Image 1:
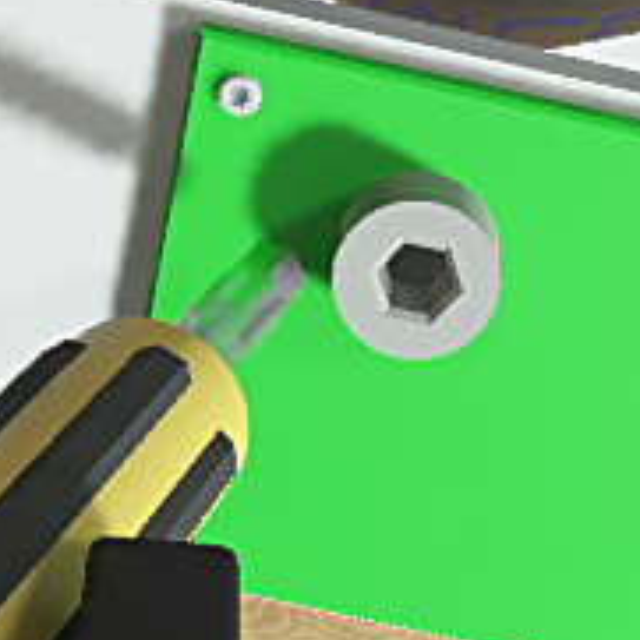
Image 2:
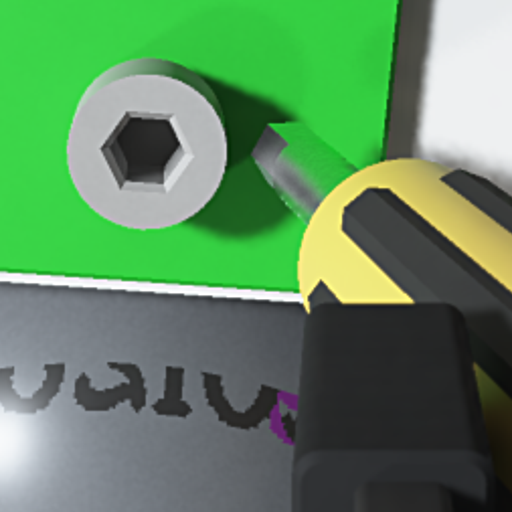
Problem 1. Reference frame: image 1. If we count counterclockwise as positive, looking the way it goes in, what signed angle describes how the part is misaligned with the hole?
5.6°

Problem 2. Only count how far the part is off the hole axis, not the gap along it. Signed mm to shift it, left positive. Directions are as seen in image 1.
-14.8 mm

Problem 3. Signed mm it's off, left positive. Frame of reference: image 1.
14.8 mm

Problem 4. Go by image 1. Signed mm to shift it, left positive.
-14.8 mm

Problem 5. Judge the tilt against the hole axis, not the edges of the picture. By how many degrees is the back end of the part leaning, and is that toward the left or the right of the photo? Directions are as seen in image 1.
11.4°, toward the left.
